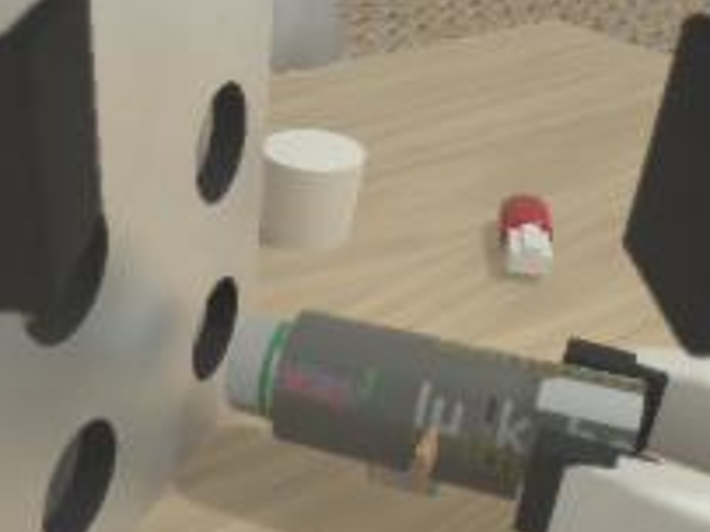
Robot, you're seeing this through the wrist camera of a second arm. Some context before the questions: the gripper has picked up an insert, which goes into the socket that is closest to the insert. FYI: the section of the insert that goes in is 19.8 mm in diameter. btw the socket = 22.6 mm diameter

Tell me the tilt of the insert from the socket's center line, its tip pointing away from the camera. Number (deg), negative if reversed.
1
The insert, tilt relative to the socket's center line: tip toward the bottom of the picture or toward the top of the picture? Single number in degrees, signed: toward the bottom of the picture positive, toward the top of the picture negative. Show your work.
Tip at [243, 362]
50 mm back along its center line: [493, 421]
If it were straight, that would be at [490, 434]
The difference has a component of 12.5 px toward the top of the picture
At about 5.41 px/mm, that's 12.5 / 5.41 = 2.3 mm
Its tail end leans asin(2.3 / 50) = 3° that way, so its tip points toward the bottom of the picture
Answer: 3
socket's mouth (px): [215, 328]
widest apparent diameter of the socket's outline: 109 px
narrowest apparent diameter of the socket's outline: 37 px
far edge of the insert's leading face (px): [257, 365]
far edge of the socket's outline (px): [232, 334]
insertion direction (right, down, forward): [-0.93, -0.26, 0.27]
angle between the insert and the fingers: 3 degrees
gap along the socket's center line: 9.2 mm
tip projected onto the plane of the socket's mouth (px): [202, 350]
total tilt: 3 degrees
